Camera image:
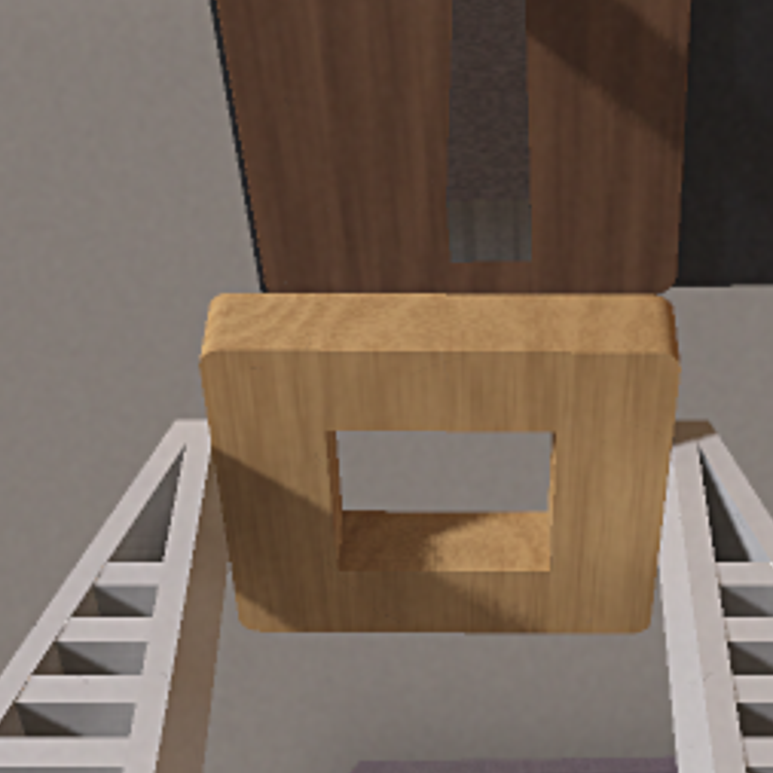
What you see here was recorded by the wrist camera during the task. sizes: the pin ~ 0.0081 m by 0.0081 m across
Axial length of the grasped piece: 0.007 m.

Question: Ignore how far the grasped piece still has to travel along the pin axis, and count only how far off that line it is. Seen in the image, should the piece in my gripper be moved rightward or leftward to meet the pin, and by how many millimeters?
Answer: Rightward, 4.0 mm
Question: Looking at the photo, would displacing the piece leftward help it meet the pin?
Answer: No
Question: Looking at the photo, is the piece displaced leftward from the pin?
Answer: Yes
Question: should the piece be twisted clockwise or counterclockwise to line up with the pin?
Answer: counterclockwise
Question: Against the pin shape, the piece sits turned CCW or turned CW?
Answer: CW
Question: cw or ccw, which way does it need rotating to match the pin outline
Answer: ccw
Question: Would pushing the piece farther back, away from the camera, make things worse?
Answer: Yes
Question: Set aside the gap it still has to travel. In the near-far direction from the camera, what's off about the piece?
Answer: It's too far from the camera.
